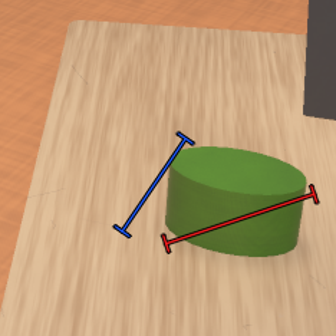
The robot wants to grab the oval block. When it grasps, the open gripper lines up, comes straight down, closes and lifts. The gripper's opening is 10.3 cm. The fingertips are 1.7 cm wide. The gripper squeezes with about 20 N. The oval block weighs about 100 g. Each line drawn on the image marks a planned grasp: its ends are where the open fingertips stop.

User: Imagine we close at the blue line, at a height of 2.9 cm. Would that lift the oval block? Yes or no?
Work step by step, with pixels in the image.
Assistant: Open fingertips: (122, 231) and (185, 138)
Way in: clear.
The fingers overlap it by 1.3 cm from their tips.
They meet a corner or a slope.
That's too steep for friction to hold.
Answer: No
